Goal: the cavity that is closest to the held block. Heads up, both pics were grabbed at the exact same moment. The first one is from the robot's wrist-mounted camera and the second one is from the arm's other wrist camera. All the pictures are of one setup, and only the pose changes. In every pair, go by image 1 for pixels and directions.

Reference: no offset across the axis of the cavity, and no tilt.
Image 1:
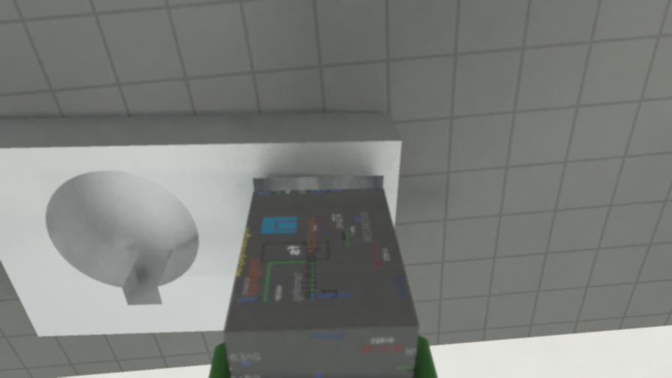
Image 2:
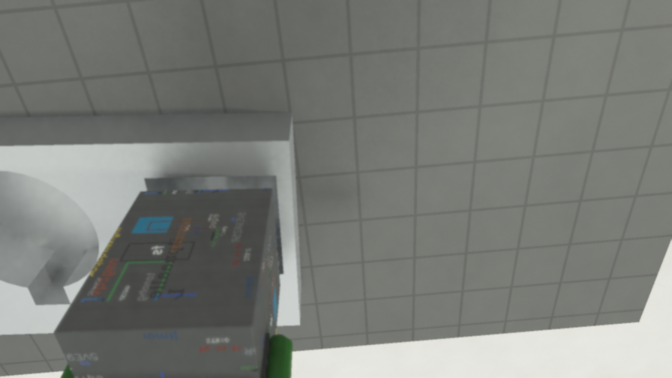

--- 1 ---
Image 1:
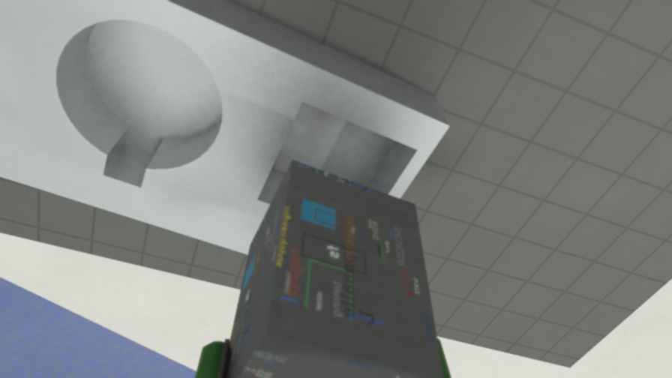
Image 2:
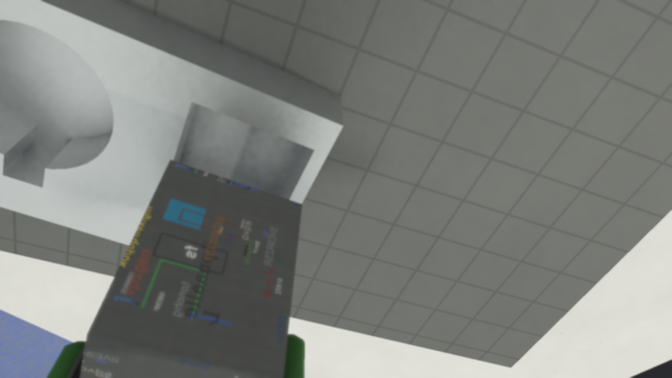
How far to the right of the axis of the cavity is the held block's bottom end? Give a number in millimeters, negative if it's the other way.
-2.6

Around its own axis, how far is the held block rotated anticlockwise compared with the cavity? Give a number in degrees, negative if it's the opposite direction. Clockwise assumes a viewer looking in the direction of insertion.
1
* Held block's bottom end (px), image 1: [328, 225]
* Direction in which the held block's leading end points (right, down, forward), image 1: [0.02, -0.66, 0.75]

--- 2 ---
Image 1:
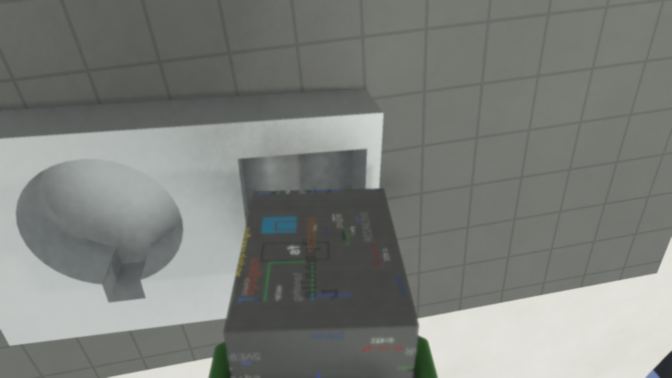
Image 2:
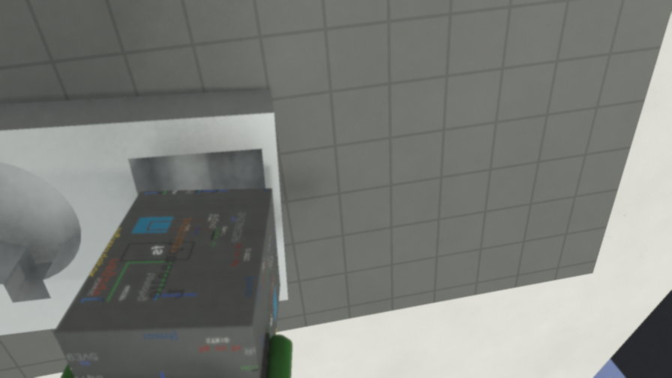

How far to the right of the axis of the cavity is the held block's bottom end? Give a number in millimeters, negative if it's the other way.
2.5

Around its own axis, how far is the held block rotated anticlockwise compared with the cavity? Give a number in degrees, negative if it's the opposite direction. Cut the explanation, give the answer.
0
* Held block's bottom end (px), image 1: [320, 241]
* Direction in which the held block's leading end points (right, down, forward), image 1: [-0.04, -0.52, 0.85]
